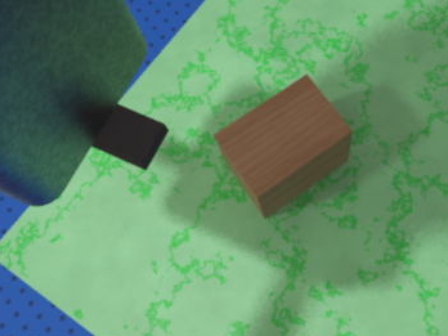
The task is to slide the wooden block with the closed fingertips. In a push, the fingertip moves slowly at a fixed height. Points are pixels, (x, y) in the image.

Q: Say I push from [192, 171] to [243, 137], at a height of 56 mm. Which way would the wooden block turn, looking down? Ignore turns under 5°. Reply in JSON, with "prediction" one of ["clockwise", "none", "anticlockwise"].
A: {"prediction": "clockwise"}
